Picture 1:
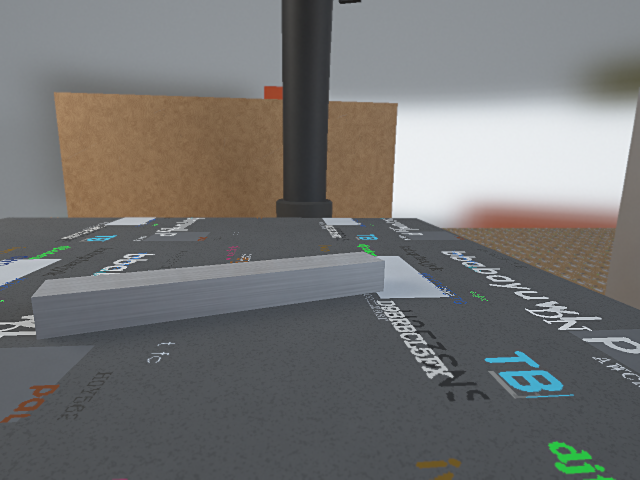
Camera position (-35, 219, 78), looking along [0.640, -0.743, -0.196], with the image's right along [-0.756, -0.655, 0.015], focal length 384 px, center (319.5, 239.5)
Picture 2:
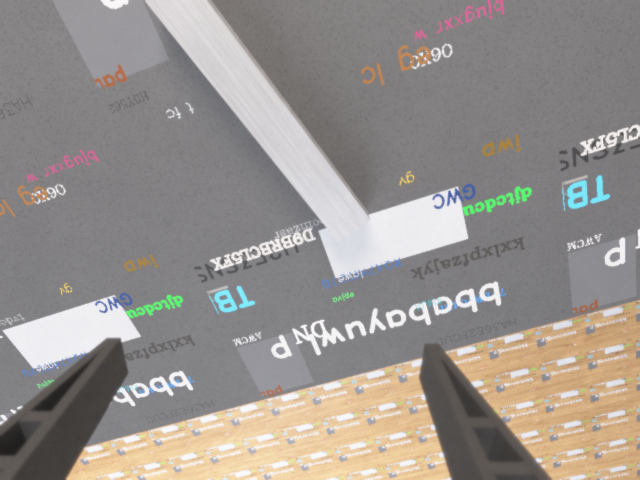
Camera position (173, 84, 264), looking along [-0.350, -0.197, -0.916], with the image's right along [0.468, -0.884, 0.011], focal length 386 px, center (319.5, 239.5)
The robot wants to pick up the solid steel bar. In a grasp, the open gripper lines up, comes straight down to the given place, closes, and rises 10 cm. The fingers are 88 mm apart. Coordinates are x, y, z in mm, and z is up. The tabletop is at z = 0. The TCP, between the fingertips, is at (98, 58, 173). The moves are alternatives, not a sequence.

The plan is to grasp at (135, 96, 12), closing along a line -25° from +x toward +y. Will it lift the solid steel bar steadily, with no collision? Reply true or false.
true

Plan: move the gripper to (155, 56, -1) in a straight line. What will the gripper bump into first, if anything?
The solid steel bar
